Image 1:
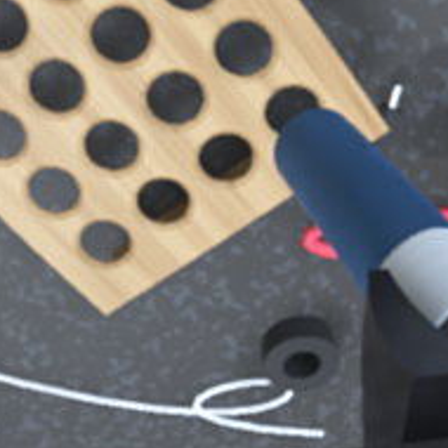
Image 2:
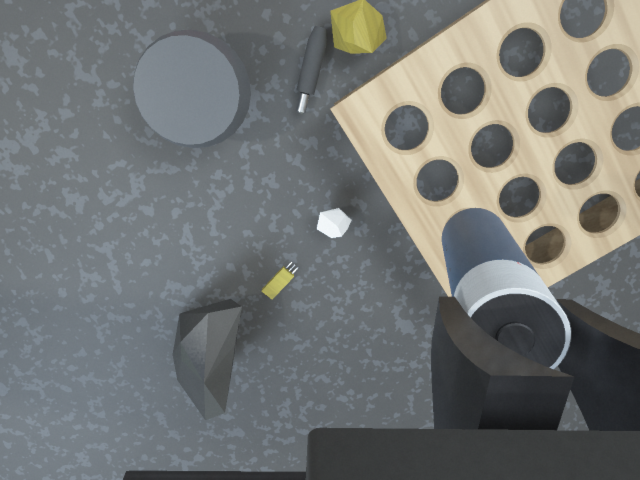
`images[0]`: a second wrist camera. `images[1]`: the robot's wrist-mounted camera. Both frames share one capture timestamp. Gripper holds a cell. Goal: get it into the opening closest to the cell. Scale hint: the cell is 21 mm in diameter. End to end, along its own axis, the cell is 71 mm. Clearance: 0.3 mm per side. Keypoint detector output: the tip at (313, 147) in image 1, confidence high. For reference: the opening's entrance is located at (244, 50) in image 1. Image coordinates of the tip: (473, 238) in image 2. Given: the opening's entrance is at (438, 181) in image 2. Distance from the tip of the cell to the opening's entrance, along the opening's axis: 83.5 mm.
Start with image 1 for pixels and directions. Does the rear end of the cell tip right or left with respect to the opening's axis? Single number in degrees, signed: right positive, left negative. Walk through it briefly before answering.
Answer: Tip at (313, 147)
50 mm back along its center line: (416, 269)
If it were straight, that would be at (360, 272)
The difference has a component of 55.7 px right
At about 5.57 px/mm, that's 55.7 / 5.57 = 10.0 mm
Its rear end leans asin(10.0 / 50) = 12° that way, so its tip points left
=> 12
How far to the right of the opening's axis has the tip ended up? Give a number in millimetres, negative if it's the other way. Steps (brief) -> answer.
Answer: Tip at (313, 147), opening at (244, 50)
Gap along the axis ≈ 83.5 mm
Pushed straight in, it lands at (273, 44)
Its miss has a component of 29.6 px right
Scale that way ≈ 2.83 px/mm
Offset = 29.6 / 2.83 = 10.5 mm
=> 10.5
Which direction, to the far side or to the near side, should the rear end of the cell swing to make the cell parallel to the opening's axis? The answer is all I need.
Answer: Near side
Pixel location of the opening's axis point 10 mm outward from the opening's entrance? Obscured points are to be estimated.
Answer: (246, 59)
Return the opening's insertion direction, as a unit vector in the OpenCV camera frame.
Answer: [-0.03, -0.49, 0.87]
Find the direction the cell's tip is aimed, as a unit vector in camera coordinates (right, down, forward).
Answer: [-0.25, -0.49, 0.84]
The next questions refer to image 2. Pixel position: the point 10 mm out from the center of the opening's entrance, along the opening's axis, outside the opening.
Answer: (444, 186)
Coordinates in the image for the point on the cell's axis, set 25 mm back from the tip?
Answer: (483, 262)
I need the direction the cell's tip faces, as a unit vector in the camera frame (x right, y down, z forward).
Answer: [0.18, -0.29, 0.94]
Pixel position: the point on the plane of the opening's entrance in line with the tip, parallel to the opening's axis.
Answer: (417, 185)
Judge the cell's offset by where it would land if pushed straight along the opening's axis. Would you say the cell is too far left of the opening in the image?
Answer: Yes
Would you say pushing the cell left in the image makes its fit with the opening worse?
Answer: Yes
